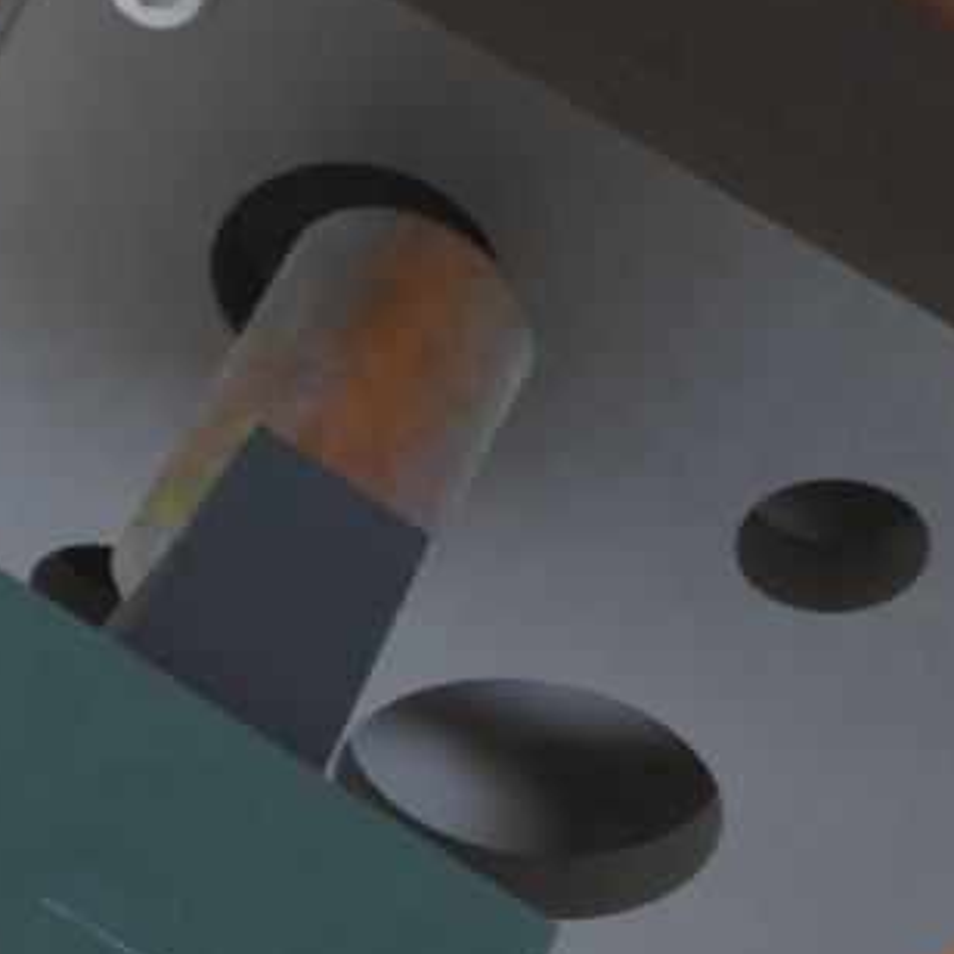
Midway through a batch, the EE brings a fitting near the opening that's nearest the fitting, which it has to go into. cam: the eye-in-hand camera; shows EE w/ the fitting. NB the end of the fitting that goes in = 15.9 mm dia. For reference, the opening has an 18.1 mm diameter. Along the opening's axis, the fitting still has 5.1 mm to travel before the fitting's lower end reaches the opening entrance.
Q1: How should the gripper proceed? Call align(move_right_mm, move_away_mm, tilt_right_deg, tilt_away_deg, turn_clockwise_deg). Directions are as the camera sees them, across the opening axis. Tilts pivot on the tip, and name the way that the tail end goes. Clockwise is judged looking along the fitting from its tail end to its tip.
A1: align(-3.8, 4.4, 14, -10, 0)
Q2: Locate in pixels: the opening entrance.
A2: (354, 286)
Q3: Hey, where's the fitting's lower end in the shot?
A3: (414, 303)
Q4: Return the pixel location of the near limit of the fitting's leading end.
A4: (430, 218)
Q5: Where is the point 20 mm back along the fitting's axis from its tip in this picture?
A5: (270, 560)
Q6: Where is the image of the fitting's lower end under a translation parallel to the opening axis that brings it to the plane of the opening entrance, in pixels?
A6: (427, 245)
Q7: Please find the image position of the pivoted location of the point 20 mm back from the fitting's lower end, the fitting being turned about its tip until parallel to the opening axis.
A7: (359, 549)
